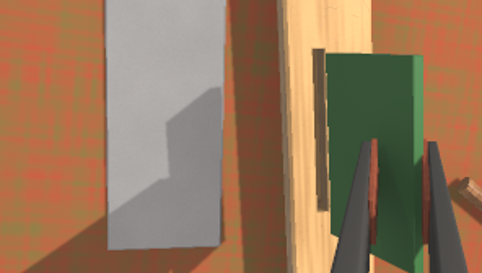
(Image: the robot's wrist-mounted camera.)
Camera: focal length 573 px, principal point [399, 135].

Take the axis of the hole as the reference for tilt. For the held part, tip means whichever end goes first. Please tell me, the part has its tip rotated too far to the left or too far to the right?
Too far to the left.
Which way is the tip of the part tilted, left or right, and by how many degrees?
Left, 21.2 degrees
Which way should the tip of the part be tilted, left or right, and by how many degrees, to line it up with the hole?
Right, 21.2 degrees
